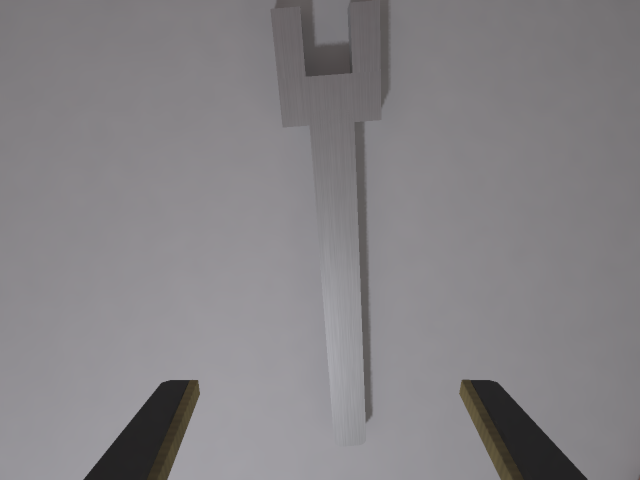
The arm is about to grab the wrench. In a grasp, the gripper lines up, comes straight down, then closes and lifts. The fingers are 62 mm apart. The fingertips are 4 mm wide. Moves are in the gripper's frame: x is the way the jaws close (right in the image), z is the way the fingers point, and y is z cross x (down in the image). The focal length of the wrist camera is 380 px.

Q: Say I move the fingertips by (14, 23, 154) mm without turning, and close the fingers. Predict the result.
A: It's held firmly, and lifts cleanly.
